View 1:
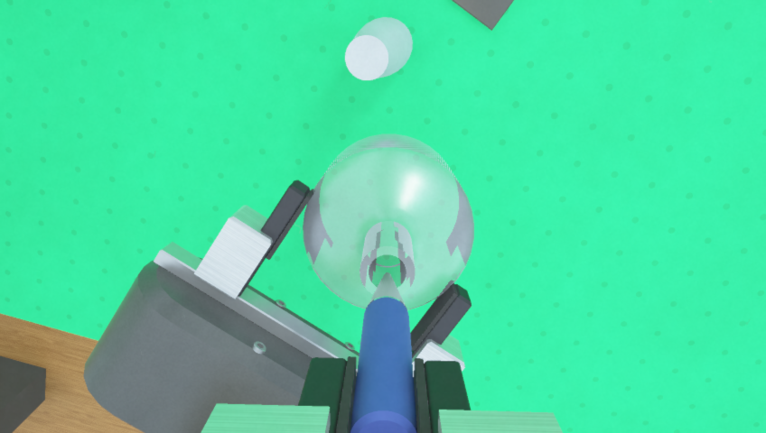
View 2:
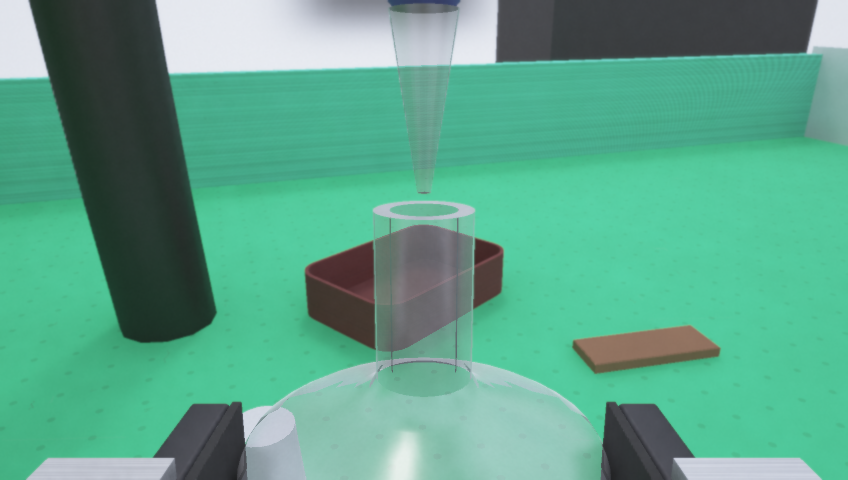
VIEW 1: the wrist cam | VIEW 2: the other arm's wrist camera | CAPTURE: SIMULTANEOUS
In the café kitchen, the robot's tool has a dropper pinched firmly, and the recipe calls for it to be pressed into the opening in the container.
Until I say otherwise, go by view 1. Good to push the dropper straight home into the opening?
Yes. It's lined up and straight, so guide it straight in.
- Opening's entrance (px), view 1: [387, 272]
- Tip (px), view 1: [387, 275]
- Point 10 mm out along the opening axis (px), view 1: [387, 285]
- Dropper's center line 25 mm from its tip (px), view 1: [386, 312]
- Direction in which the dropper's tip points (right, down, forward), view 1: [0.02, -0.25, 0.97]
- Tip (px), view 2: [424, 192]
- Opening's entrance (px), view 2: [424, 209]
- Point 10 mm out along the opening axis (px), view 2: [424, 146]
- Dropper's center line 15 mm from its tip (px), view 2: [424, 95]
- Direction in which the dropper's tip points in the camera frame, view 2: [0.00, 0.97, 0.23]
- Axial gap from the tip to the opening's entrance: 2.7 mm
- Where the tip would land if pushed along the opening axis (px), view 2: [424, 209]
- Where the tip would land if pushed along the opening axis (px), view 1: [387, 272]
